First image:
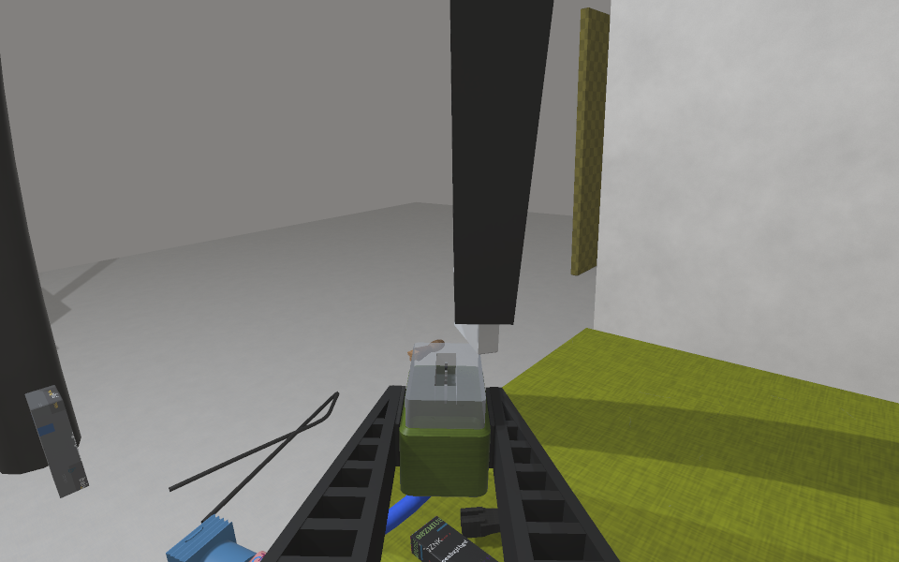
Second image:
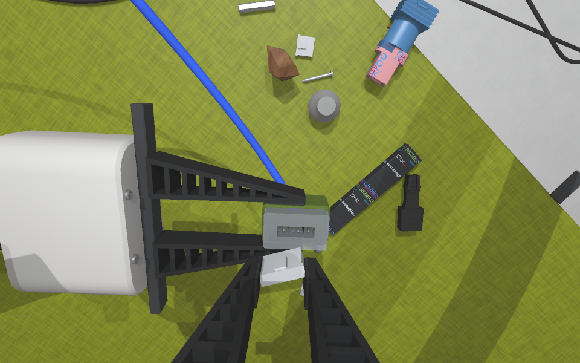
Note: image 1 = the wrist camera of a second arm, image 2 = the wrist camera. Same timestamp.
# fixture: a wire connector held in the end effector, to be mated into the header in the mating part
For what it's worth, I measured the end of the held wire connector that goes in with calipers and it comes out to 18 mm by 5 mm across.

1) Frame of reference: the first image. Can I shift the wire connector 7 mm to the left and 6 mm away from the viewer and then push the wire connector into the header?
No. Twist the wire connector 17° clockwise, as seen from its rear end. Then make that move, and push it straight in.
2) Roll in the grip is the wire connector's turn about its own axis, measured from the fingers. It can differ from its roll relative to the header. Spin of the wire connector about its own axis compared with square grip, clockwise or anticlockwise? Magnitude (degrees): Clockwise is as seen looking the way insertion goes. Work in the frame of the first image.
Anticlockwise, 17°
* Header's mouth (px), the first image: (446, 368)
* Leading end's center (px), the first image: (474, 338)
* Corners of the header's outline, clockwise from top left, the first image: (436, 352), (456, 353), (456, 386), (434, 385)
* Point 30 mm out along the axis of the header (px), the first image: (448, 260)
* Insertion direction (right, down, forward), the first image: [-0.02, 0.95, 0.30]
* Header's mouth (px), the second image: (295, 232)
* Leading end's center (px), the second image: (283, 255)
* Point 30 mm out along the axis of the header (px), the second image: (297, 264)
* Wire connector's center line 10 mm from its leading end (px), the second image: (282, 267)
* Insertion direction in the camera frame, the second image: [0.00, -0.28, 0.96]
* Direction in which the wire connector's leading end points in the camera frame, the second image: [0.00, -0.28, 0.96]
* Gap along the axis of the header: 11 mm
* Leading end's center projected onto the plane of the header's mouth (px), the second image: (283, 244)
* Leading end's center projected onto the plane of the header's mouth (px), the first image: (473, 379)
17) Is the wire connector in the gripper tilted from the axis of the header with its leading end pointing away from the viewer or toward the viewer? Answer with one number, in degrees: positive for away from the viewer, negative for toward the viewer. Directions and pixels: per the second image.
0
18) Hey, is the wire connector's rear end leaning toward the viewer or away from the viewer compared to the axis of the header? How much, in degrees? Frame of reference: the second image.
0°
